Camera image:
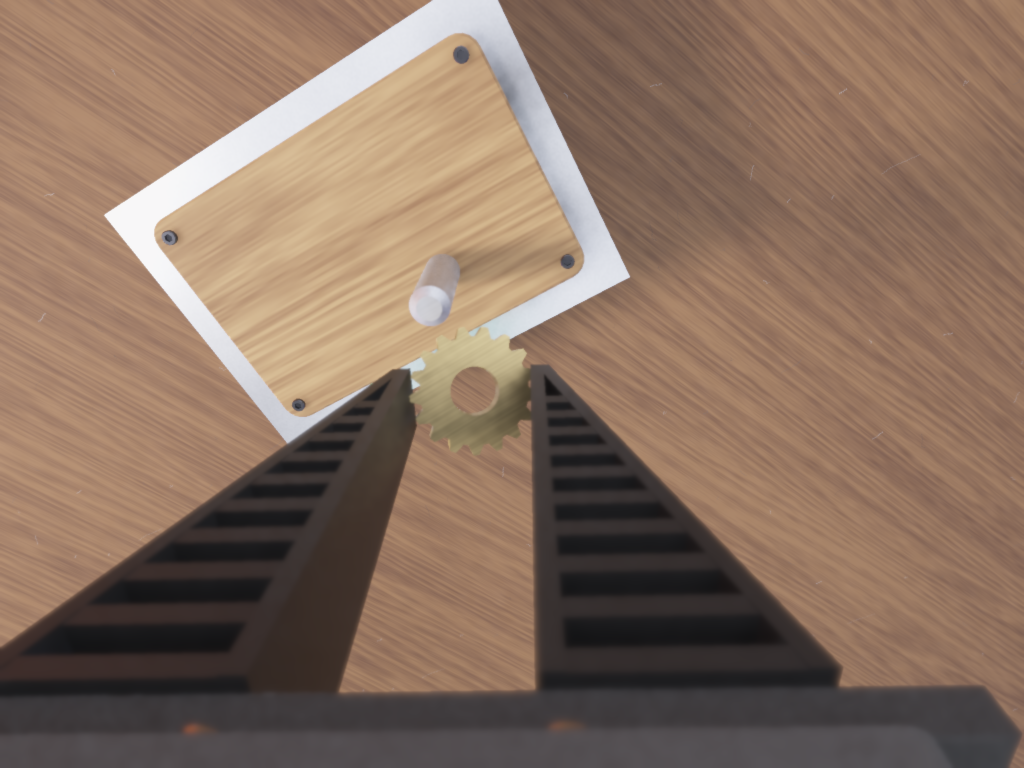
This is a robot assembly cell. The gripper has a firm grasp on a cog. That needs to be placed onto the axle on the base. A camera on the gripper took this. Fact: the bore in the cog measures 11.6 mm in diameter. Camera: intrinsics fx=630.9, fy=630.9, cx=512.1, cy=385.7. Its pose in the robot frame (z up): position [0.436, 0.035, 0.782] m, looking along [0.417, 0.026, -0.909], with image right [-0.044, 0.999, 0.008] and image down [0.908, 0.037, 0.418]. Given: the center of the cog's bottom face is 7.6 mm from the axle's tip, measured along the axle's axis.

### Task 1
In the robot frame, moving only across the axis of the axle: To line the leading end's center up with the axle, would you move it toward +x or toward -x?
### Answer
-x

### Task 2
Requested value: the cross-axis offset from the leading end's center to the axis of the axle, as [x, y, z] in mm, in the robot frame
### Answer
[-17.9, -11.3, 0.0]

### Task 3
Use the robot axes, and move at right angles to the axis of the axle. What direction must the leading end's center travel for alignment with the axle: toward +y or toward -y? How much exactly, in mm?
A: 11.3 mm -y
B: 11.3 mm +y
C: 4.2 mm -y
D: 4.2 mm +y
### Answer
A

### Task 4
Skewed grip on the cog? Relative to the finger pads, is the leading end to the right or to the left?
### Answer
Left

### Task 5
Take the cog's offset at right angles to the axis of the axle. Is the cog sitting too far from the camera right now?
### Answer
Yes

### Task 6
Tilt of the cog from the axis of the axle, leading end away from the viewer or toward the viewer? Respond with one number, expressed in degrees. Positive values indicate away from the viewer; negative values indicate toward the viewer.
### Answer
24

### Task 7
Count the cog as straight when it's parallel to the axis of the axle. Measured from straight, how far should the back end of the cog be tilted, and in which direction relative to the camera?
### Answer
24°, away from the camera

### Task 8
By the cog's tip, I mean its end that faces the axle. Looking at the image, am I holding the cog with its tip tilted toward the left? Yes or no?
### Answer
Yes

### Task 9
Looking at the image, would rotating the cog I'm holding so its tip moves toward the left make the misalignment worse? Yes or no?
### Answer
Yes

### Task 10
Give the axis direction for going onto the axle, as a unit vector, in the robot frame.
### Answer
[0.00, 0.00, -1.00]

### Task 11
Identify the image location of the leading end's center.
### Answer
(472,389)

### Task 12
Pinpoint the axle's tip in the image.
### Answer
(429,308)

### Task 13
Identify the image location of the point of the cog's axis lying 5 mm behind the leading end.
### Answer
(474,390)

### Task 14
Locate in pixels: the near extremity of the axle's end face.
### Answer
(431,296)

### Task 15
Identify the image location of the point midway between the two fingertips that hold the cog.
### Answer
(472,396)

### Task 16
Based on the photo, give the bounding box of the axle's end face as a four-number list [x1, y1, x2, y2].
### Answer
[416, 296, 441, 321]

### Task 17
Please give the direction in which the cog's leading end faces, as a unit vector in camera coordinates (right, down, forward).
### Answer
[-0.15, -0.04, 0.99]

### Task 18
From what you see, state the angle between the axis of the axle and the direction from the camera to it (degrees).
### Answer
19°

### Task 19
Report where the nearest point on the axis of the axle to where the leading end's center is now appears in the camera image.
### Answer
(425,318)

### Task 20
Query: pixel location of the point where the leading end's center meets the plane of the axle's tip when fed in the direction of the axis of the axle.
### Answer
(473,377)
